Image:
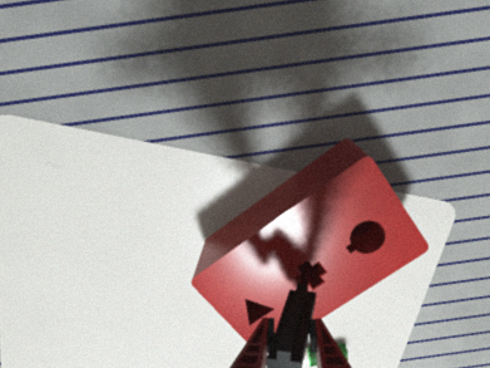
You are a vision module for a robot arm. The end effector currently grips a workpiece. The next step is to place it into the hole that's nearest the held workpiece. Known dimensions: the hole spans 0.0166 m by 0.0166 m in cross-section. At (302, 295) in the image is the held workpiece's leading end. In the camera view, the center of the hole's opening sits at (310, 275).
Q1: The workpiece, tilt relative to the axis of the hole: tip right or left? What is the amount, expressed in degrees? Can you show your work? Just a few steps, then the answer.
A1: Tip at (302, 295)
50 mm back along its center line: (286, 354)
If it were straight, that would be at (312, 357)
The difference has a component of 25.1 px left
At about 2.34 px/mm, that's 25.1 / 2.34 = 10.7 mm
Its rear end leans asin(10.7 / 50) = 12° that way, so its tip points right
Final answer: Right, 12°
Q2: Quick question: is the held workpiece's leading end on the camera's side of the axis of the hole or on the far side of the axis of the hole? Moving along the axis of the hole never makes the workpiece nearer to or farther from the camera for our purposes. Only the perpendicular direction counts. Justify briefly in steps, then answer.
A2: Tip at (302, 295), hole at (310, 275)
Gap along the axis ≈ 12.4 mm
Pushed straight in, it lands at (300, 283)
Its miss has a component of 6.4 px away from the camera
Scale that way ≈ 1.55 px/mm
Offset = 6.4 / 1.55 = 4.1 mm
Final answer: Far side
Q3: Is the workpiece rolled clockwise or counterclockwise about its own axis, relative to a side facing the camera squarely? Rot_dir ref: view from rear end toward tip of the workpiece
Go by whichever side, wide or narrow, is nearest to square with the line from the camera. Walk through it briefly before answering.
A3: Across its tip, its midline runs from (289, 294) to (316, 296)
Square to the camera, that would run from (289, 291) to (315, 299)
So it's rolled about 12° counterclockwise
Final answer: Counterclockwise
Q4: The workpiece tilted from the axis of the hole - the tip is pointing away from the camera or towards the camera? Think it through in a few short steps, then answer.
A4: Tip at (302, 295)
50 mm back along its center line: (286, 354)
If it were straight, that would be at (312, 357)
The difference has a component of 5.9 px towards the camera
At about 1.89 px/mm, that's 5.9 / 1.89 = 3.1 mm
Its rear end leans asin(3.1 / 50) = 4° that way, so its tip points away from the camera
Final answer: Away
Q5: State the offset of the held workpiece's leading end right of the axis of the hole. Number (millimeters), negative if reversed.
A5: -6.2
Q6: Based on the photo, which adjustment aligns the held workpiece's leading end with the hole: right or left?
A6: Right
